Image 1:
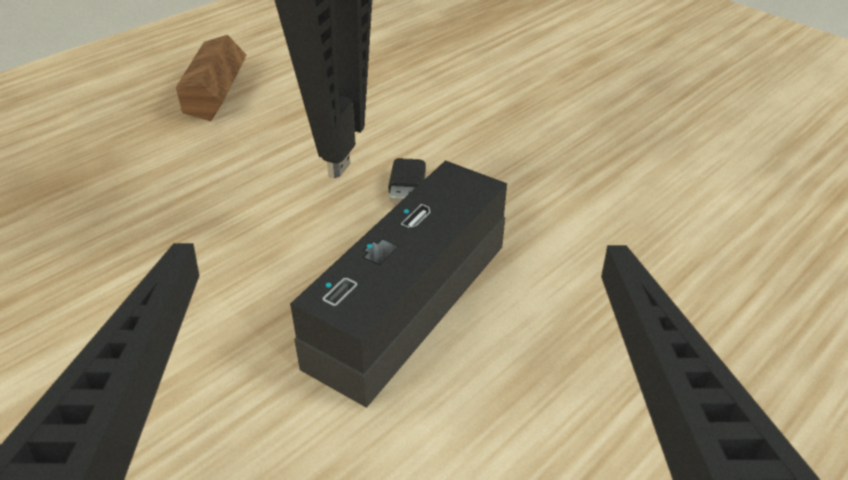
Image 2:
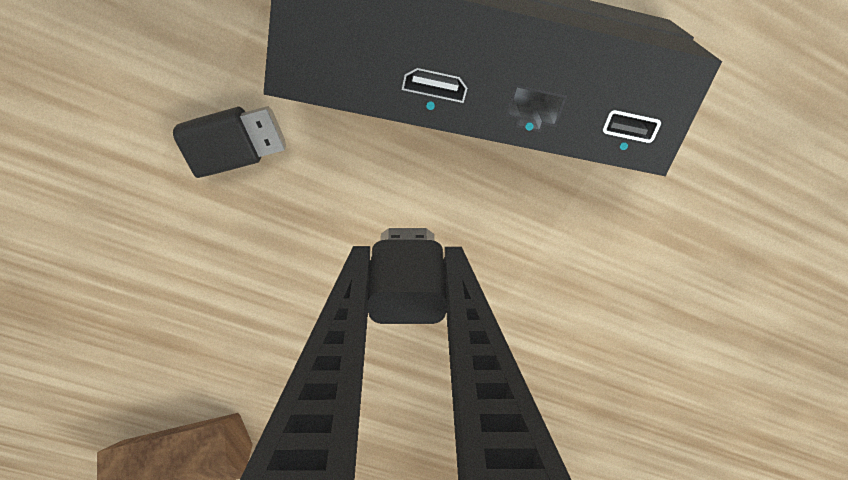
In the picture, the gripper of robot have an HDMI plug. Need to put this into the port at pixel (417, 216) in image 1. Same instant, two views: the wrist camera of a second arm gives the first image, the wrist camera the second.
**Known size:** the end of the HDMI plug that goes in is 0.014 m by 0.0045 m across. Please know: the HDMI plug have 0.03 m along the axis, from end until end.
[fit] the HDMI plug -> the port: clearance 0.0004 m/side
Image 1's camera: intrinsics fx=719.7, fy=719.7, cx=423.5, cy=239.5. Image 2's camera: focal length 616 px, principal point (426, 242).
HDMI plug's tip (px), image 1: (340, 169)
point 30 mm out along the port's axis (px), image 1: (417, 156)
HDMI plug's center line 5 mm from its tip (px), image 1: (339, 159)
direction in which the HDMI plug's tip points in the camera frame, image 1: [0.00, 0.75, 0.66]
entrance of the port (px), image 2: (435, 84)
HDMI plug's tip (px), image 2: (407, 234)
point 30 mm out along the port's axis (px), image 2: (440, 135)
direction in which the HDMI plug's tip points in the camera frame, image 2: [-0.02, -0.56, 0.83]
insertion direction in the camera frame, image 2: [-0.02, -0.56, 0.83]
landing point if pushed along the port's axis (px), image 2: (407, 216)
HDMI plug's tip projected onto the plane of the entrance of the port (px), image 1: (342, 187)
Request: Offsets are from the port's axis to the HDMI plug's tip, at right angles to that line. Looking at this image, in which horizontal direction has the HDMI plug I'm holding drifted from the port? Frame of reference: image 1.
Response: To the left.
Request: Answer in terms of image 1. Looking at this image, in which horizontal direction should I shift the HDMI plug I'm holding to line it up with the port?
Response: To the right.
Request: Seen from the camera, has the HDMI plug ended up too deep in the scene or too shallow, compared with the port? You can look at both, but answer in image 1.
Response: Too deep
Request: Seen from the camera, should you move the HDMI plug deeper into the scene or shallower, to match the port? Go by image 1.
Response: Shallower
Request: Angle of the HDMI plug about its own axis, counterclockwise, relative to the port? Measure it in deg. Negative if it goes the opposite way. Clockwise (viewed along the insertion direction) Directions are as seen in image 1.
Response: 12
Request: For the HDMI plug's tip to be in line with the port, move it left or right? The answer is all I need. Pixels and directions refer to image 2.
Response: right
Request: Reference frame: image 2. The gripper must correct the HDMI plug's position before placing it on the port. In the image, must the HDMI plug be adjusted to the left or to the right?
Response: To the right
